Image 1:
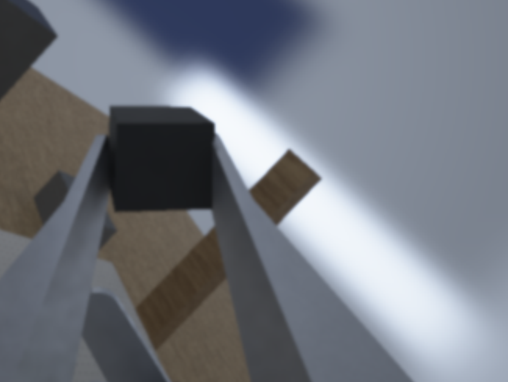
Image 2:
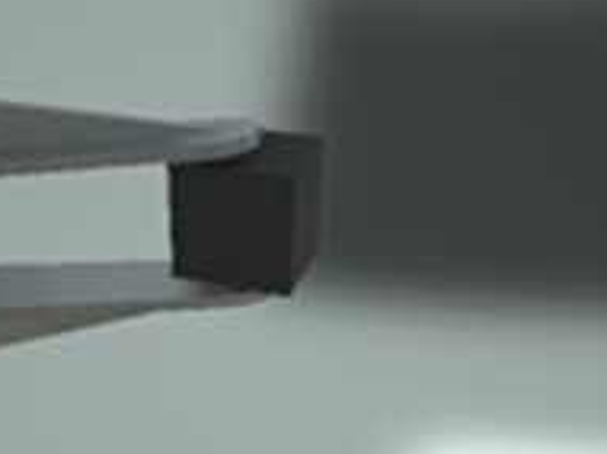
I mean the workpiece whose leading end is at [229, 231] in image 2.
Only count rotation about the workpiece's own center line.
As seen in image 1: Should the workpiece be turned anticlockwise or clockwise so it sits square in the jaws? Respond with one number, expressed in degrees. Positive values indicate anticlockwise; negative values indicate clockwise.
-10

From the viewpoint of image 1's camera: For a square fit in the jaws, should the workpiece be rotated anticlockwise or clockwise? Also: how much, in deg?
10° clockwise

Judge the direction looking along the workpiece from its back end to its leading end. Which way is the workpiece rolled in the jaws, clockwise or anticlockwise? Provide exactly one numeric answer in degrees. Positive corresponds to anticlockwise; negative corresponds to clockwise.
10

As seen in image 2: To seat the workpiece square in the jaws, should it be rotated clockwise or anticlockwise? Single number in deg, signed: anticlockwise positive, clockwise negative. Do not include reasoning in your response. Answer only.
10

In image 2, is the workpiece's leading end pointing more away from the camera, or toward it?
toward
